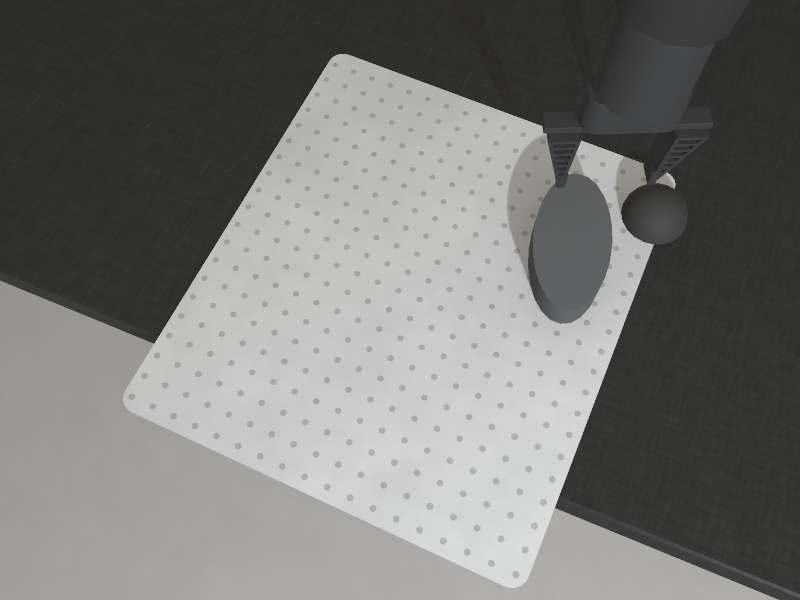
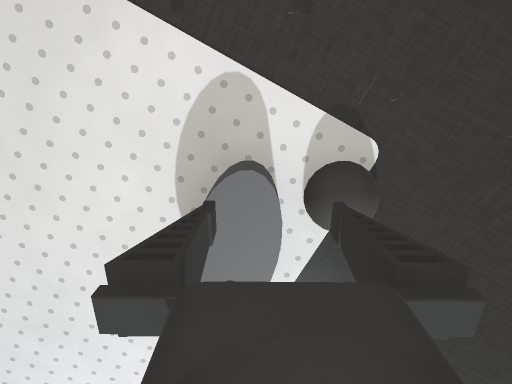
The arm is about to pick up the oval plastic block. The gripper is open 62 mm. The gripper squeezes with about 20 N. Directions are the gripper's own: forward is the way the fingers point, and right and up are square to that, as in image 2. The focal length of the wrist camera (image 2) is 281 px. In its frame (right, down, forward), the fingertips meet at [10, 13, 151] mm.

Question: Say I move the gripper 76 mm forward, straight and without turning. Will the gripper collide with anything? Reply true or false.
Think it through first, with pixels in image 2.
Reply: Path of the gripper's tip: [273, 216] to [268, 176]
Height above the table: 51 mm to -25 mm
After 25 mm, a finger hits the oval plastic block at [219, 186].
Answer: true

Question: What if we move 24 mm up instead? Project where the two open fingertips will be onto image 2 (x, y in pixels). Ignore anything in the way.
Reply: [214, 174] and [335, 175]

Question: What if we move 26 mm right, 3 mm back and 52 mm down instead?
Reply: [262, 298] and [366, 299]
